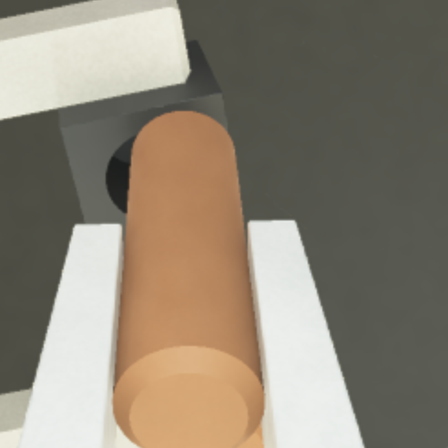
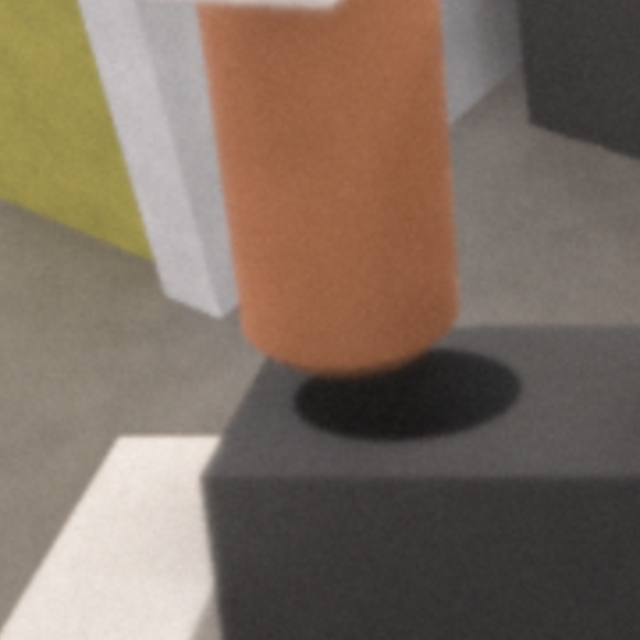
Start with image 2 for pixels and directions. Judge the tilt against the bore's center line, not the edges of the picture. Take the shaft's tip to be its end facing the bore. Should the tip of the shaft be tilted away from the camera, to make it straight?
No
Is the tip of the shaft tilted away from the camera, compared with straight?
Yes
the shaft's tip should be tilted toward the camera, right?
yes
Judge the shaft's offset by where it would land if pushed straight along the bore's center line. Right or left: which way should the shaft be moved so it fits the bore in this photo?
right
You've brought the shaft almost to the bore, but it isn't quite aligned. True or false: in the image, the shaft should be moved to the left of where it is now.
False
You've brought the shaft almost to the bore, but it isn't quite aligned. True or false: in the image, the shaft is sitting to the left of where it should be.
True
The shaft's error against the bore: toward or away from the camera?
Away
